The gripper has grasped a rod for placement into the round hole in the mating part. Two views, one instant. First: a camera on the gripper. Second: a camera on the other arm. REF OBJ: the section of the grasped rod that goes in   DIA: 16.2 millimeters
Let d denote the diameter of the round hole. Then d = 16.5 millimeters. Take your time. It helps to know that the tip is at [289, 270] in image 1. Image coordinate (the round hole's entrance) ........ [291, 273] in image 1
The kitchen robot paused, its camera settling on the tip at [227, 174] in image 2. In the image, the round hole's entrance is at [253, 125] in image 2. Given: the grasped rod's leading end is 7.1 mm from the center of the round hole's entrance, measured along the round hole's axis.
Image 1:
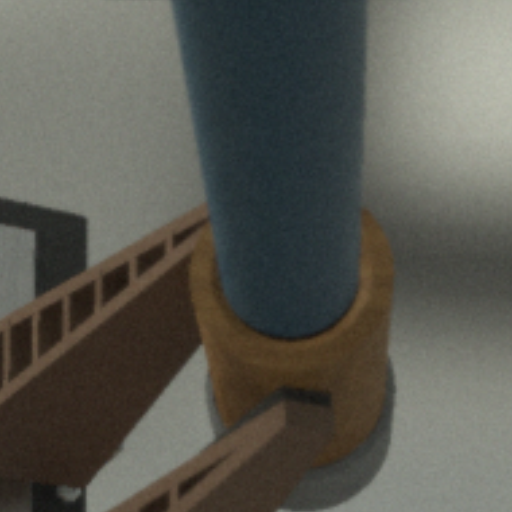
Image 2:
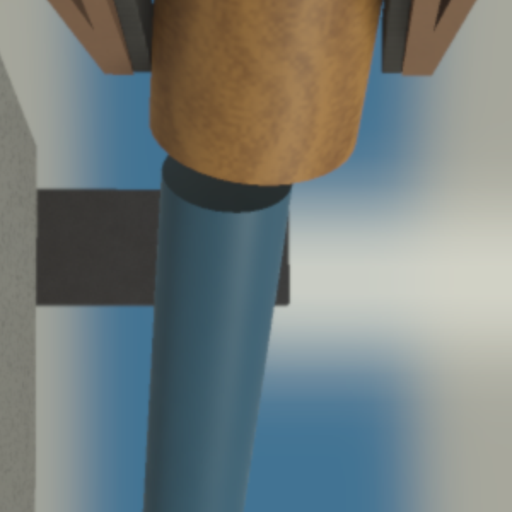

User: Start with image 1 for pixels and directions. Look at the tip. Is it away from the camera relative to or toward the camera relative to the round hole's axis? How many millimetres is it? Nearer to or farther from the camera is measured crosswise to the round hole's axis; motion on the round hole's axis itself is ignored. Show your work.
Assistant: Image 1: tip at [289, 270], round hole at [291, 273]
Image 2: tip at [227, 174], round hole at [253, 125]
Let g be the gap along the axis, d the offset away from image 1's camera, and s the offset to the right in image 1
s ≈ -0.1 mm
In image 1 it looks 0.3 mm out along the axis: 0.36 g + 0.93 d = 0.3
In image 2 it looks 6.1 mm out along the axis: 0.86 g + 0.01 d - 0.51 s = 6.1
Solving: g = 7.1 mm, d = -2.4 mm
Answer: 2.4 mm toward
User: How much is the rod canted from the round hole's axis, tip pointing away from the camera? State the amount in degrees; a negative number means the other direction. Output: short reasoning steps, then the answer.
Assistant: Tip at [289, 270]
50 mm back along its center line: [275, 71]
If it were straight, that would be at [274, 70]
The difference has a component of 0.8 px toward the camera
At about 10.03 px/mm, that's 0.8 / 10.03 = 0.1 mm
Its back end leans asin(0.1 / 50) = 0° that way
Answer: 0
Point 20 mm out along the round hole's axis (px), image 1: [286, 207]
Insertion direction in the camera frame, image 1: [0.08, 0.32, 0.95]
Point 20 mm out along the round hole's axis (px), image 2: [237, 259]
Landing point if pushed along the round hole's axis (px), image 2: [232, 123]
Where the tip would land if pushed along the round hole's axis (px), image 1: [291, 292]
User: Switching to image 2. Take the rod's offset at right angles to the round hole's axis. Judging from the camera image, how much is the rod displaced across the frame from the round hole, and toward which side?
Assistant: 2.4 mm toward the left
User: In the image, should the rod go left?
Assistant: No
